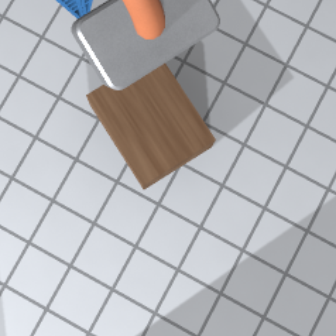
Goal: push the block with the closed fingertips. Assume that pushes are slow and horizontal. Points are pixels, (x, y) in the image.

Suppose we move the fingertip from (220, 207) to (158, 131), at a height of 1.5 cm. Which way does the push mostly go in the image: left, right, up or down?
up

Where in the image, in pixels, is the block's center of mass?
(150, 122)

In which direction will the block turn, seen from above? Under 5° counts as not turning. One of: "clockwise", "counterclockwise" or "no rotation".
no rotation
